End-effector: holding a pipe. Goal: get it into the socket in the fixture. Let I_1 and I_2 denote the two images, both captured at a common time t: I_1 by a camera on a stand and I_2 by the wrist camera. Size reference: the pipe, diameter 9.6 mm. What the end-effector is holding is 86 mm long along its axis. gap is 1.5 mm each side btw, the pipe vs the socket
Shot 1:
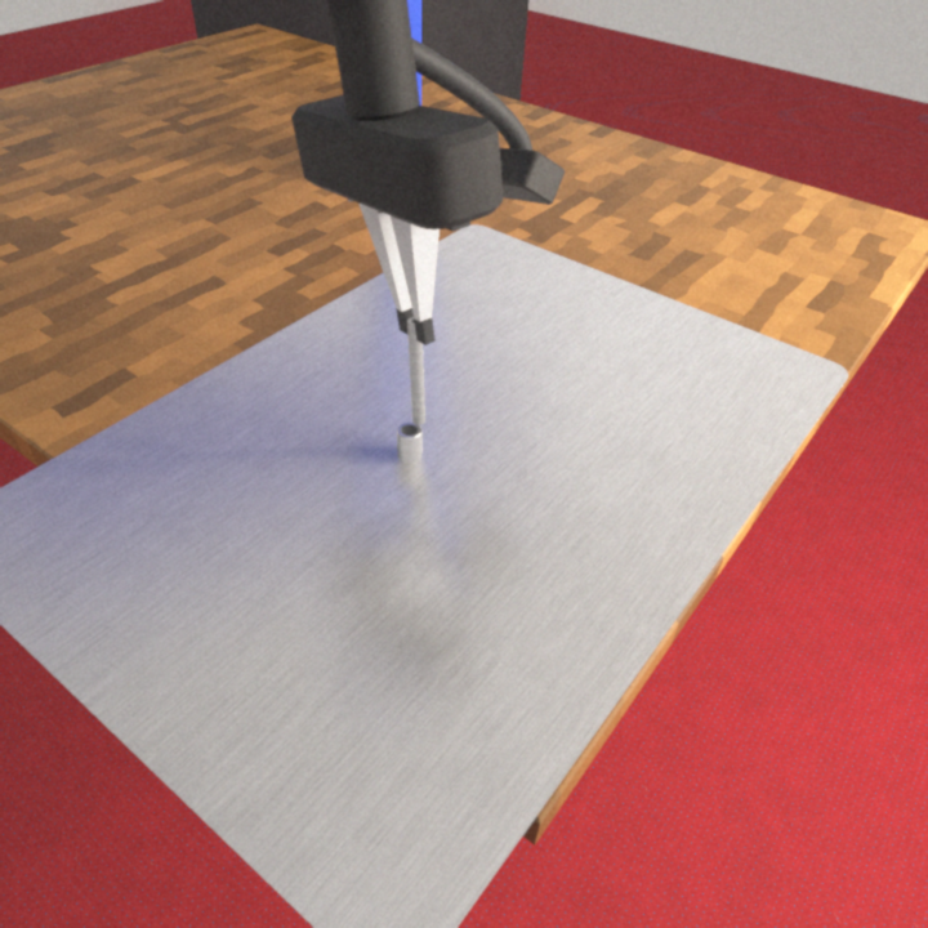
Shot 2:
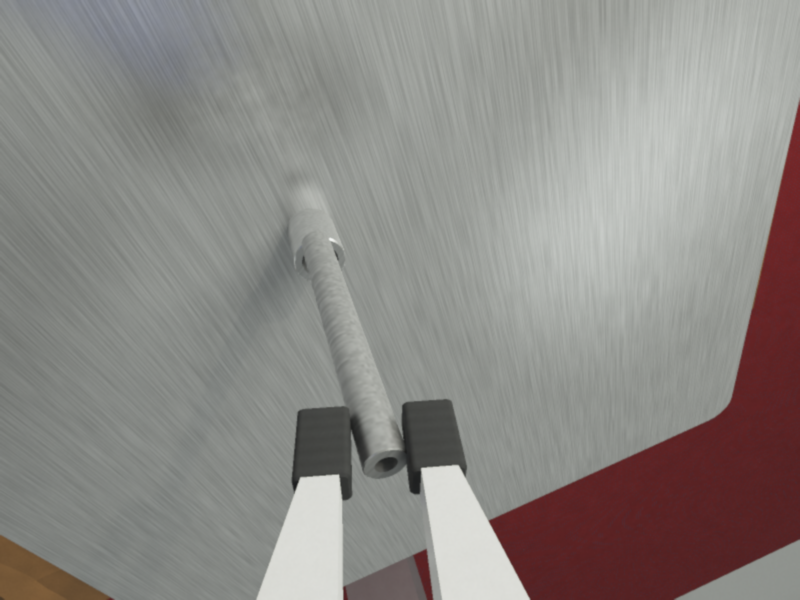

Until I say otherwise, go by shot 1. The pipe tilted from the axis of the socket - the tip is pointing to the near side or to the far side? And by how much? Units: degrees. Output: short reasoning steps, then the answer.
Tip at [418, 420]
50 mm back along its center line: [416, 365]
If it were straight, that would be at [419, 363]
The difference has a component of 1.5 px to the near side
At about 0.87 px/mm, that's 1.5 / 0.87 = 1.7 mm
Its rear end leans asin(1.7 / 50) = 2° that way, so its tip points to the far side
Answer: Far side, 2 deg
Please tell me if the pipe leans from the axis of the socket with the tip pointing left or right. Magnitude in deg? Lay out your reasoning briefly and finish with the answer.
Tip at [418, 420]
50 mm back along its center line: [416, 365]
If it were straight, that would be at [419, 363]
The difference has a component of 2.5 px left
At about 1.48 px/mm, that's 2.5 / 1.48 = 1.7 mm
Its rear end leans asin(1.7 / 50) = 2° that way, so its tip points right
Answer: Right, 2 deg
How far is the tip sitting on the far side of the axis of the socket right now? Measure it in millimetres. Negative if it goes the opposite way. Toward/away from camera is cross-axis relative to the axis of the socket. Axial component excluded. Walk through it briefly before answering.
Shot 1: tip at [418, 420], socket at [409, 430]
Shot 2: tip at [315, 244], socket at [320, 261]
Let g be the gap along the axis, d the offset away from shot 1's camera, and s the offset to the right in shot 1
s ≈ 6.8 mm
In shot 1 it looks 6.8 mm out along the axis: 0.76 g + 0.65 d - 0.01 s = 6.8
In shot 2 it looks -5.7 mm out along the axis: 0.51 g - 0.58 d - 0.63 s = -5.7
Solving: g = 4.0 mm, d = 5.9 mm
Answer: +5.9
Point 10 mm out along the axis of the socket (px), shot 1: [409, 419]
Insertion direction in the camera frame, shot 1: [-0.04, 0.72, 0.69]
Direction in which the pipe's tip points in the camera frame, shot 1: [-0.01, 0.70, 0.72]
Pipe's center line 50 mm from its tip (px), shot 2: [347, 344]
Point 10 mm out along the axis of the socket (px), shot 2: [325, 276]
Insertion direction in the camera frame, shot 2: [-0.28, -0.55, 0.79]
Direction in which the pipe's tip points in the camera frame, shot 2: [-0.29, -0.59, 0.76]
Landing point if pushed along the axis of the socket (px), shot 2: [314, 238]
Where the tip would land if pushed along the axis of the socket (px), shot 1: [418, 424]
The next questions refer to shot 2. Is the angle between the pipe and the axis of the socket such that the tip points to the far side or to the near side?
Near side
